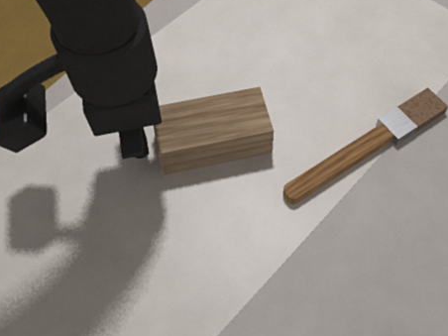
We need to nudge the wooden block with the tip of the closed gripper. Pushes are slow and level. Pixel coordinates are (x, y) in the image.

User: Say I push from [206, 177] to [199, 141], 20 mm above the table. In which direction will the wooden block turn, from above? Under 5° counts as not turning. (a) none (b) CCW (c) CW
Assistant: c
